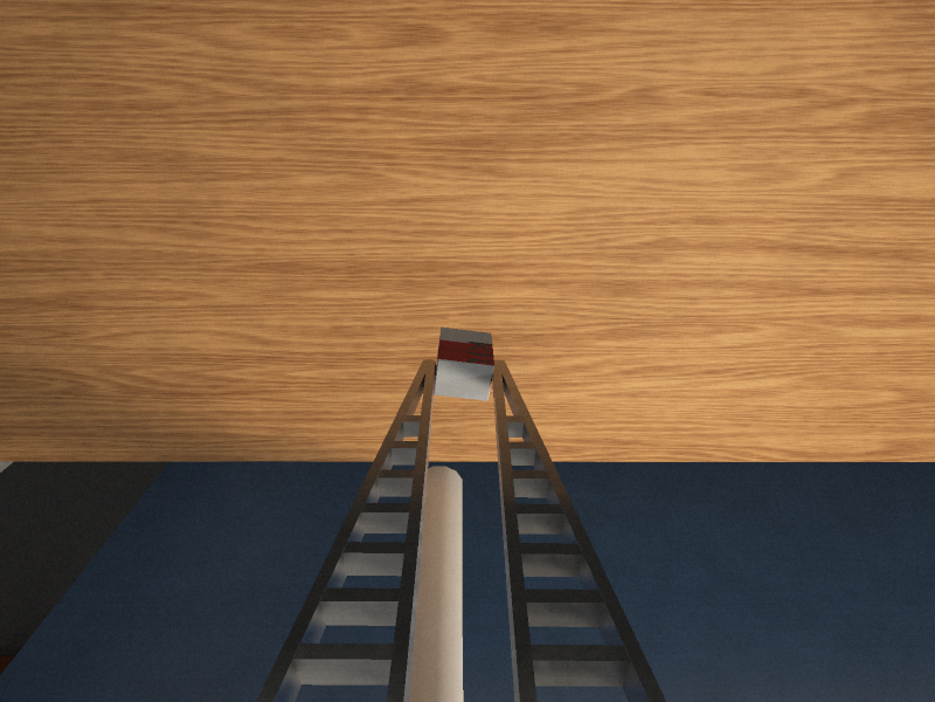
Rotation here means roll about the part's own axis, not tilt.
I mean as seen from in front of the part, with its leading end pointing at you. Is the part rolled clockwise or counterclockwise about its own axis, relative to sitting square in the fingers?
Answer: Counterclockwise
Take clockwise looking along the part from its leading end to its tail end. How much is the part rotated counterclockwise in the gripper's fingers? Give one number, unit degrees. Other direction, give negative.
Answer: 7.4
